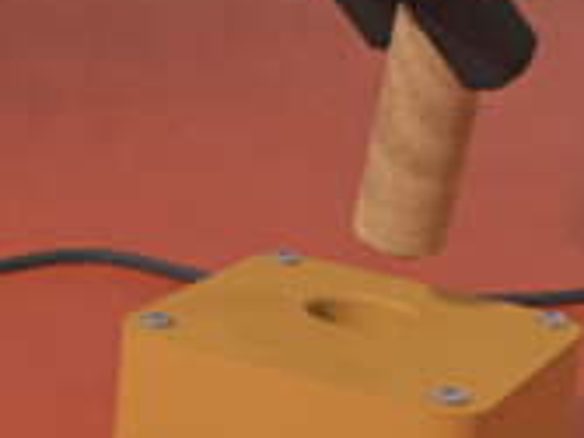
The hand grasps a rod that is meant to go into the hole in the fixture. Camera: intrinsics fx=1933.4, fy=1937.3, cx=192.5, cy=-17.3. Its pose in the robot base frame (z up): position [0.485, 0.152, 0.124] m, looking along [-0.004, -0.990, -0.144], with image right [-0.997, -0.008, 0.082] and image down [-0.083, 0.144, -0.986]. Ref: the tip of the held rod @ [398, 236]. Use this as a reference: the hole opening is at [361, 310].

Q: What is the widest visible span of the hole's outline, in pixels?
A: 107
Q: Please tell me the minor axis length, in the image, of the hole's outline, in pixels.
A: 32
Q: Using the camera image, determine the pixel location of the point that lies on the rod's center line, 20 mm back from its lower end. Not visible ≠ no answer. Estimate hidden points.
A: [423, 124]
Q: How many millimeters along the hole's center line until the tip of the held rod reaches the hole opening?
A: 12.0 mm
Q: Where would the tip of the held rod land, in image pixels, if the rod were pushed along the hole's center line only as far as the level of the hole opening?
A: [391, 309]
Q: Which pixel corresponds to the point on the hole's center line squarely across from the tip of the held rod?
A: [368, 237]
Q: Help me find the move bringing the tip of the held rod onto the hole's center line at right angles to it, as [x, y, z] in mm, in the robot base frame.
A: [5.0, 2.1, 0.0]
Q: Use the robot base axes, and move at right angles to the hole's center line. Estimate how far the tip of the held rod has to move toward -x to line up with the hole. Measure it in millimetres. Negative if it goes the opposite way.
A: -5.0
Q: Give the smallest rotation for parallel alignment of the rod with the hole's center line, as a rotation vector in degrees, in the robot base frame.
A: [15, 4, 0]
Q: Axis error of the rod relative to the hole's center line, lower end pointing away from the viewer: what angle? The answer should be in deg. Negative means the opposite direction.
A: 15
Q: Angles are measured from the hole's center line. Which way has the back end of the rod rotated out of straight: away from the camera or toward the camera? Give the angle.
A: Toward the camera, 15°
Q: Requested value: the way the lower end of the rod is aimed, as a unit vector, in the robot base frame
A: [0.07, -0.26, -0.96]
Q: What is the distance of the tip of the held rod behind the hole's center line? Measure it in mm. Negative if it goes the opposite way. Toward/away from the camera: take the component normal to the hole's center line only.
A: 2.6
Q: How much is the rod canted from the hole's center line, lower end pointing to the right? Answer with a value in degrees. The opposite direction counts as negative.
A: -6
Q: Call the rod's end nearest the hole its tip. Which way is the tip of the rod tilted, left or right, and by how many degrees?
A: Left, 6 degrees
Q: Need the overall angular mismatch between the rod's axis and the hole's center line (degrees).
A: 16
